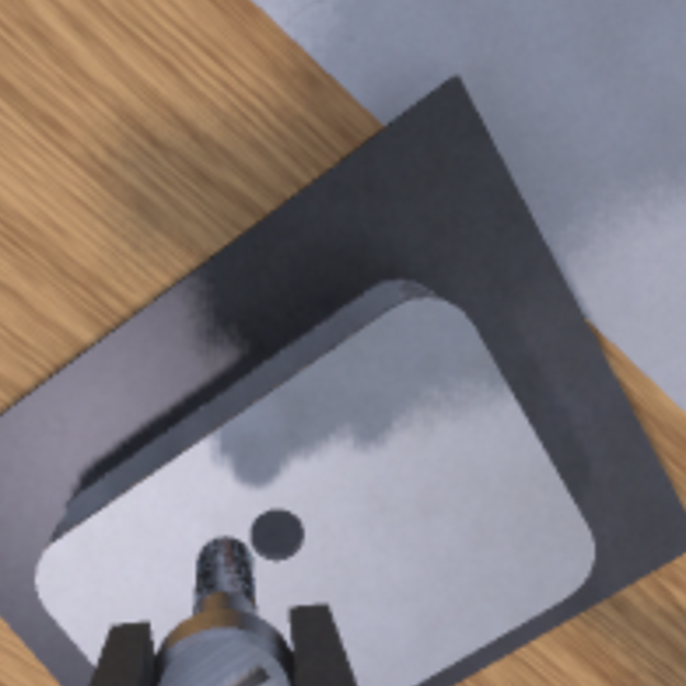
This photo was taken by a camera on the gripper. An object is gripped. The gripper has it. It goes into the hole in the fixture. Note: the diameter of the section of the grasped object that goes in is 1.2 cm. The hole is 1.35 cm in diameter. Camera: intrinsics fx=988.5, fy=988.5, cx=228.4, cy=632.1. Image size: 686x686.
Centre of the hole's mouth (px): x=277, y=535
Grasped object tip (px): x=225, y=562
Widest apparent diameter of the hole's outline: 55 px
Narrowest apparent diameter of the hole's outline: 52 px
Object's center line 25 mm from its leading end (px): x=224, y=612
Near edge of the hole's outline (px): x=275, y=509
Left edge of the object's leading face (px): x=197, y=564
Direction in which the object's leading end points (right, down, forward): [0.00, -0.43, 0.90]
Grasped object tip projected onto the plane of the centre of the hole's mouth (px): x=225, y=504
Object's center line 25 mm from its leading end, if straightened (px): x=225, y=612

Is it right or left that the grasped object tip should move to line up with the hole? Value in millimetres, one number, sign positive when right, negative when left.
11.9

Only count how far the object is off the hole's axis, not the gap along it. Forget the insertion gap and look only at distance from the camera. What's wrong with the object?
Too close to the camera.

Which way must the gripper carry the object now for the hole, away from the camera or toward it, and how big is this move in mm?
Away from the camera, 8.8 mm.

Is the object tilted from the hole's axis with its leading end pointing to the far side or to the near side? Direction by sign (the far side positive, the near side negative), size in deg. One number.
0
